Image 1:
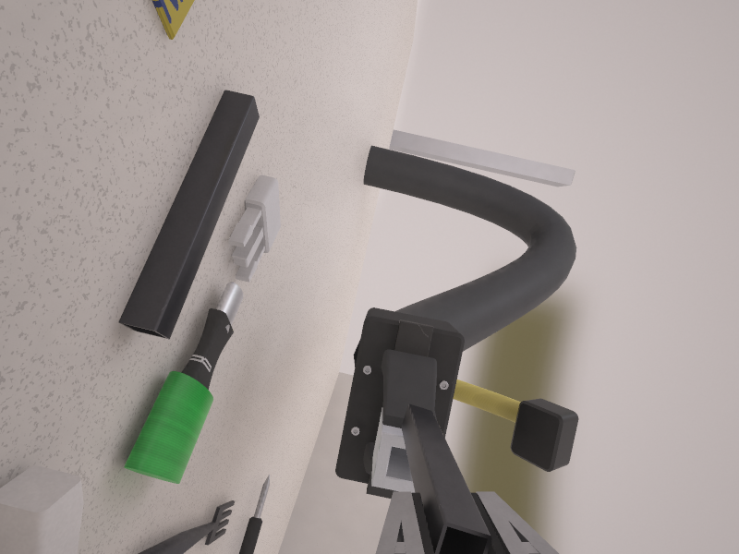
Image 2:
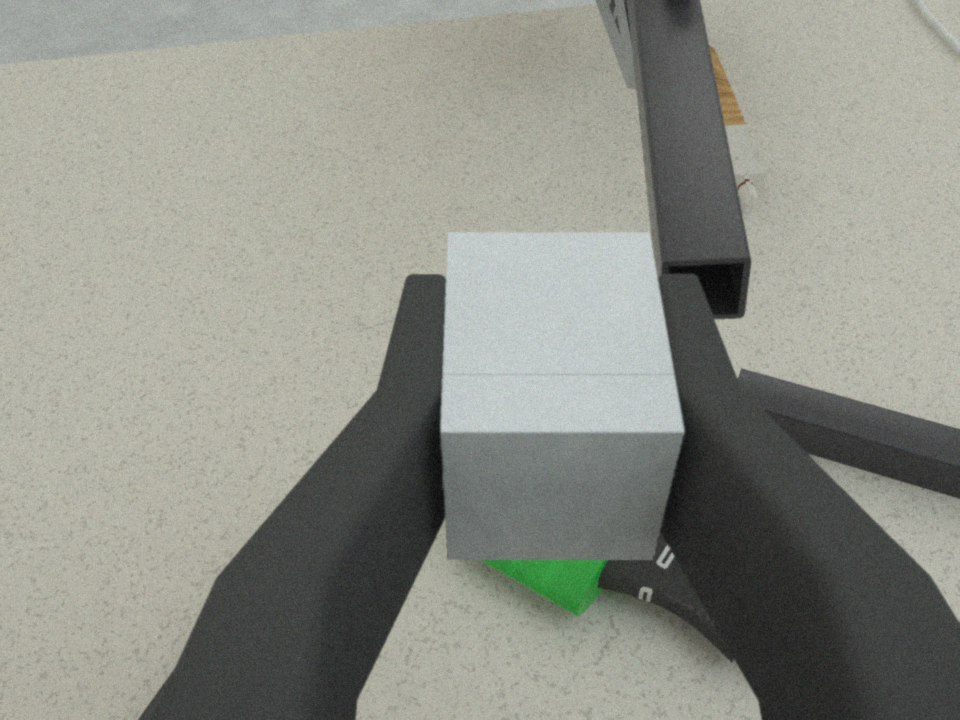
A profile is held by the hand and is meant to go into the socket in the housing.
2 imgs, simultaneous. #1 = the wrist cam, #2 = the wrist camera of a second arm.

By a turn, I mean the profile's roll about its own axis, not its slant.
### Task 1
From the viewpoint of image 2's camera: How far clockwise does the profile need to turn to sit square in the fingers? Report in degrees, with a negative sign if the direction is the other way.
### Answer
17
